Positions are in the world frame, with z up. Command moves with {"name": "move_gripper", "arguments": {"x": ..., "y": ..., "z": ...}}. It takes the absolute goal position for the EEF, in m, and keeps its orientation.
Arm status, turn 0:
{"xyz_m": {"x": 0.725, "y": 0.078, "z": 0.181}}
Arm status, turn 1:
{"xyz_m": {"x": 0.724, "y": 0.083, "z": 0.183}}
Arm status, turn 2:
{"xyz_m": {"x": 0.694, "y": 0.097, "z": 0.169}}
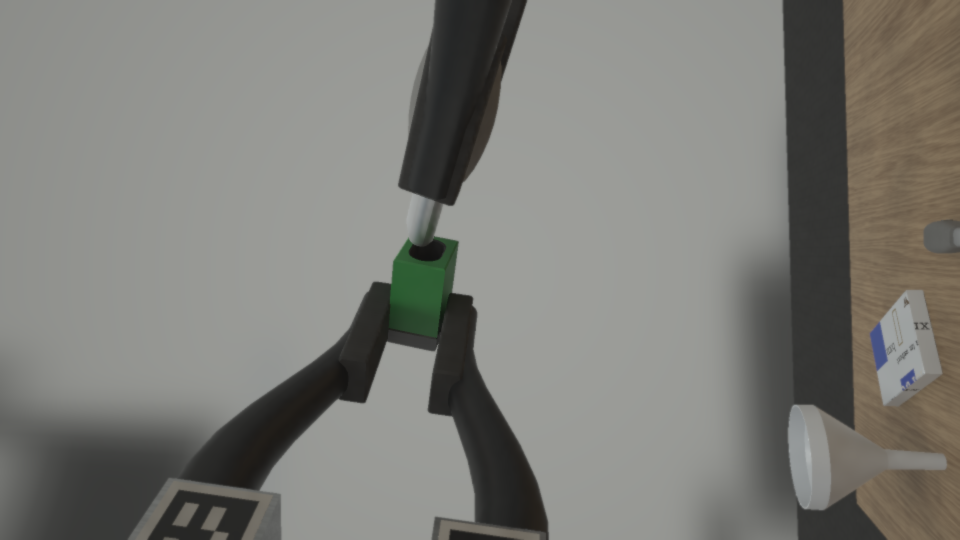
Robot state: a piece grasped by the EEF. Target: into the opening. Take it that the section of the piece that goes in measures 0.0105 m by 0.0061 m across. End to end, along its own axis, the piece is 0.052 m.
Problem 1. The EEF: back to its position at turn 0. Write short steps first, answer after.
Now at {"x": 0.694, "y": 0.097, "z": 0.169}
Move by {"x": 0.031, "y": -0.019, "z": 0.012}
x: 0.694 + 0.031 = 0.725
y: 0.097 - 0.019 = 0.078
z: 0.169 + 0.012 = 0.181
Final answer: {"name": "move_gripper", "arguments": {"x": 0.725, "y": 0.078, "z": 0.181}}
